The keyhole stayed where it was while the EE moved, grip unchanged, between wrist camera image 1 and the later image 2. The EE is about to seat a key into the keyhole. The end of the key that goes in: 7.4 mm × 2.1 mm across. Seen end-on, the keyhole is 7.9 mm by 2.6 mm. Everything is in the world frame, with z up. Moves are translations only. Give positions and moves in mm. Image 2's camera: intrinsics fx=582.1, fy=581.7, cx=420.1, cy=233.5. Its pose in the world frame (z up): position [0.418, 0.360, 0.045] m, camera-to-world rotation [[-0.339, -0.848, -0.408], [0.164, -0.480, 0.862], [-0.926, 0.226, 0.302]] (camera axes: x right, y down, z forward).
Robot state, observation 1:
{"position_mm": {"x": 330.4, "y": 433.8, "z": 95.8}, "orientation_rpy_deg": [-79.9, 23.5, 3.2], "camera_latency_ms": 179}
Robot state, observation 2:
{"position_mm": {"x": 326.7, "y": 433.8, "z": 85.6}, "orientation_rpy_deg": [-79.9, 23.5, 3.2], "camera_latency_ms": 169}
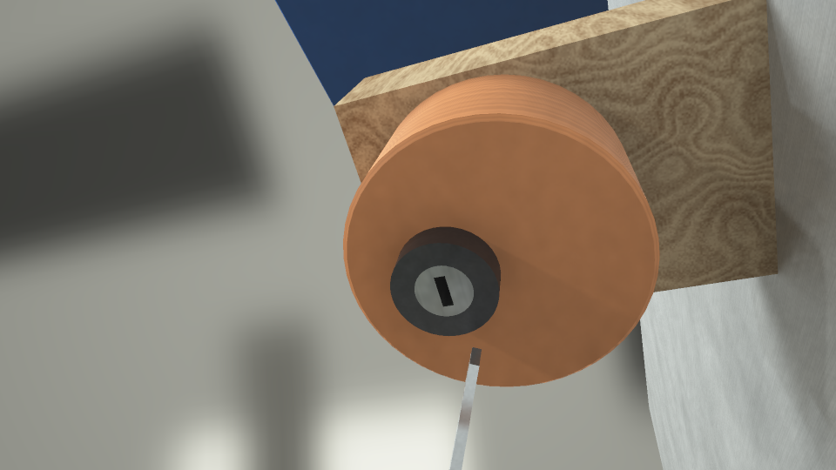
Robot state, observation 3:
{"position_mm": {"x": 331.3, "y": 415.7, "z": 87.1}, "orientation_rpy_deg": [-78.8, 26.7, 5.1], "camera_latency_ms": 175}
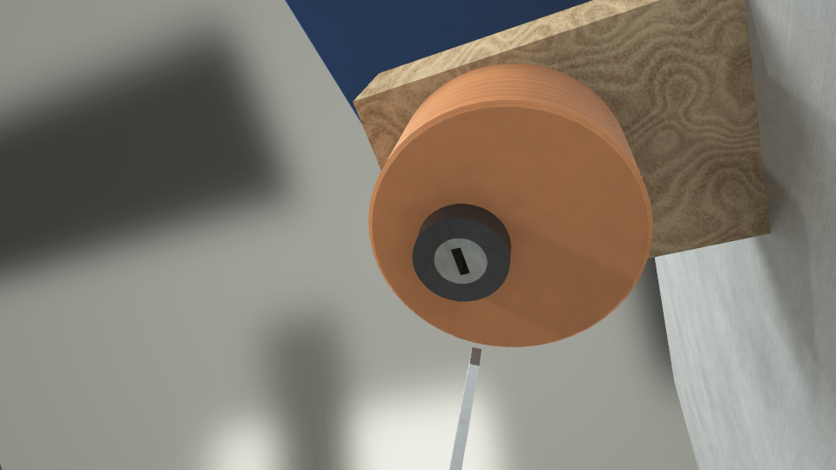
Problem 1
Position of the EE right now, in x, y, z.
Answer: {"x": 331.3, "y": 415.7, "z": 87.1}

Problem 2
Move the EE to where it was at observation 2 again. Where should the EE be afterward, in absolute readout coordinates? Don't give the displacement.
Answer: {"x": 326.7, "y": 433.8, "z": 85.6}

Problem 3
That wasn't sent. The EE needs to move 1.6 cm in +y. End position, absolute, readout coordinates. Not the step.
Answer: {"x": 331.3, "y": 431.7, "z": 87.1}

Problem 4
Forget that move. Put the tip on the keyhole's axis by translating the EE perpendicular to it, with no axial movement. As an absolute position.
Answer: {"x": 342.8, "y": 415.7, "z": 89.5}
